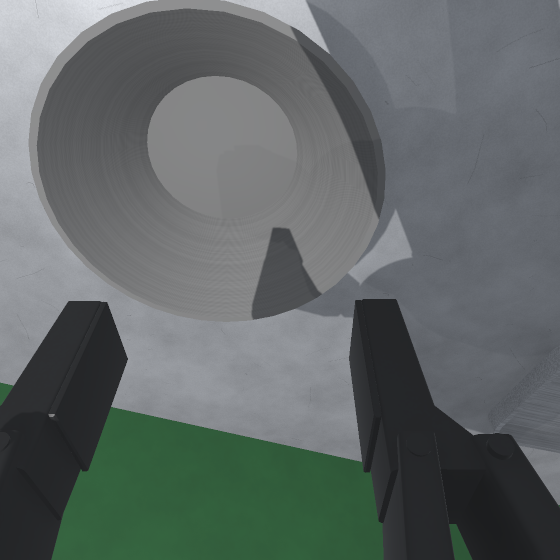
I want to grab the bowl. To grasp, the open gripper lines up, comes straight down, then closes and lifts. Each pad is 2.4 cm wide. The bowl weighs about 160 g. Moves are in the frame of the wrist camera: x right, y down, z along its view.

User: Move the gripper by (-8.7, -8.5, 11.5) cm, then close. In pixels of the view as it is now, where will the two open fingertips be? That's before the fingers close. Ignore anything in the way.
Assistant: (33, 148) and (154, 146)

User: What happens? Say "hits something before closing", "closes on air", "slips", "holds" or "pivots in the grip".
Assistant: pivots in the grip
